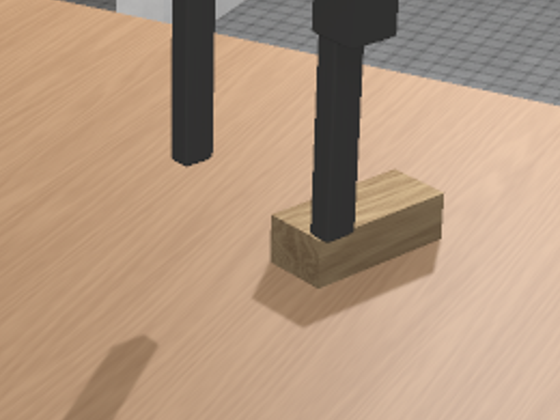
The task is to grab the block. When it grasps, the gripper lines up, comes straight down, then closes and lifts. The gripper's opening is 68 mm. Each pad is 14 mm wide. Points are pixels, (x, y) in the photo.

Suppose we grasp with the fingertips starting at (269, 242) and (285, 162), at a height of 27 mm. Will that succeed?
No
